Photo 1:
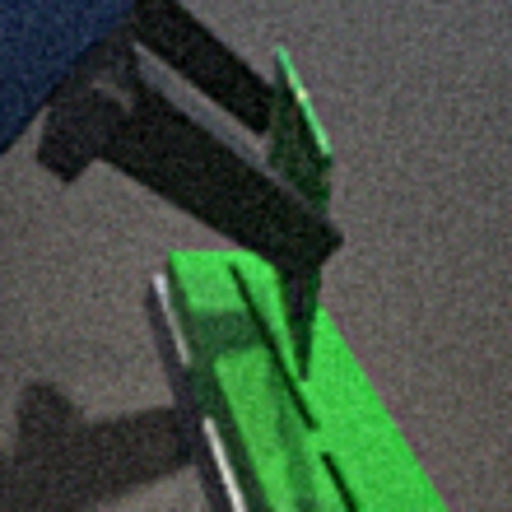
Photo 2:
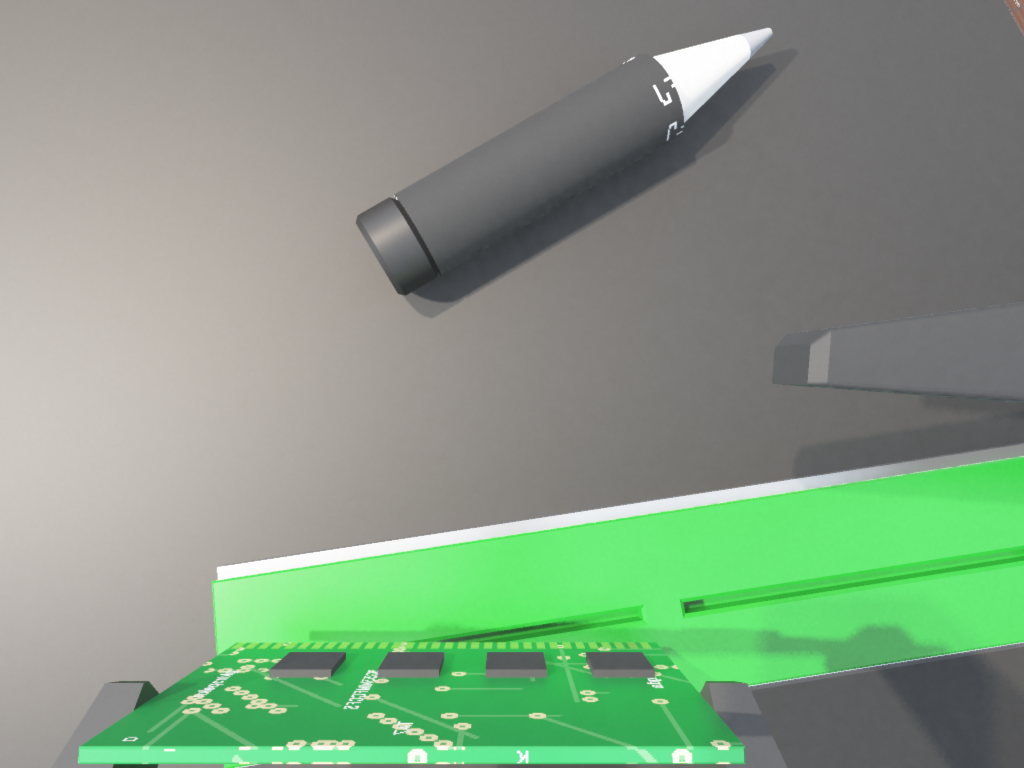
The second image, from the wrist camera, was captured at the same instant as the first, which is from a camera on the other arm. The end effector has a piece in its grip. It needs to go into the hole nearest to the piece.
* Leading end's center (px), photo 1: [281, 293]
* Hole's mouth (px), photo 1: [267, 336]
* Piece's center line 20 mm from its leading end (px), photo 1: [290, 202]
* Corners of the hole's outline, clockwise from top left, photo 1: [228, 266], [236, 266], [317, 426], [307, 426]
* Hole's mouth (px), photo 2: [452, 644]
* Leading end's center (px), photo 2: [446, 647]
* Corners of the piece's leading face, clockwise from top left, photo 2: [244, 642], [648, 642], [648, 652], [244, 652]
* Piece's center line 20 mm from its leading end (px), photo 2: [434, 686]
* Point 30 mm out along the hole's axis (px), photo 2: [434, 683]
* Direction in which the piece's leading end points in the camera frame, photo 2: [0.00, 0.12, 0.99]
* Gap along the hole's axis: 10 mm
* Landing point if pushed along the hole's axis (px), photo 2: [451, 637]
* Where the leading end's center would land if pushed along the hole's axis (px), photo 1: [273, 336]

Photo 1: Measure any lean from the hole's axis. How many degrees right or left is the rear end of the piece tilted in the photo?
4° left.

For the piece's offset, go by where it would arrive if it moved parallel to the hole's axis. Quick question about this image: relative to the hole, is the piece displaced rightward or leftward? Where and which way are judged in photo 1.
It's displaced rightward.

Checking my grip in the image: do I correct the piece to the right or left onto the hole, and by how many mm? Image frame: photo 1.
Left, 1 mm

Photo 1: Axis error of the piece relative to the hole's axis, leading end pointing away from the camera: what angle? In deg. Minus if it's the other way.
+1

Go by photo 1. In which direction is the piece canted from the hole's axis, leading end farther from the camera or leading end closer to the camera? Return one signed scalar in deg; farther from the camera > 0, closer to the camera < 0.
+1

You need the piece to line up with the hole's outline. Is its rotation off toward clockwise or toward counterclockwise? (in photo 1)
It's off toward clockwise.

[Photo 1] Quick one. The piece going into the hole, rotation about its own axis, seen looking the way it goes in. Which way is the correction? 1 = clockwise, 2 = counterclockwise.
2

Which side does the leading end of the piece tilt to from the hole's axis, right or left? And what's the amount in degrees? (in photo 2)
0°
